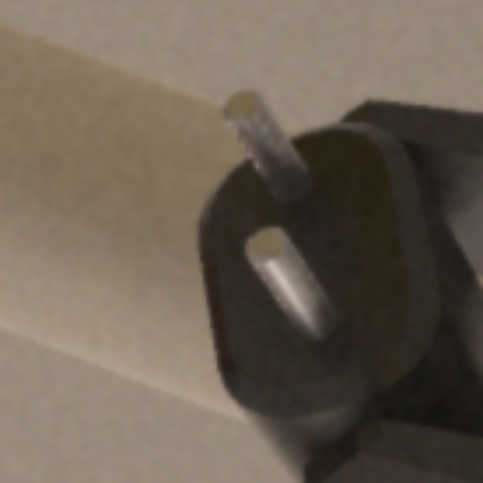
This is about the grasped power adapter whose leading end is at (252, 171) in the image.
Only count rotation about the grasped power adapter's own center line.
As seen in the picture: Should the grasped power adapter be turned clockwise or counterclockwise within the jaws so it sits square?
clockwise

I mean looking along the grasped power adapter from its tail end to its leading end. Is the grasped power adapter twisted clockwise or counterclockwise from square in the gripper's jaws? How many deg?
clockwise, 7°

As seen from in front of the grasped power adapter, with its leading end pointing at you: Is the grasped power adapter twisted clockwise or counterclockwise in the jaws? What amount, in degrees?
counterclockwise, 7°

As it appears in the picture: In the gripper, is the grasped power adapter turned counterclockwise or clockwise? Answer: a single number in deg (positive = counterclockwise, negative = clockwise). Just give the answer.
7
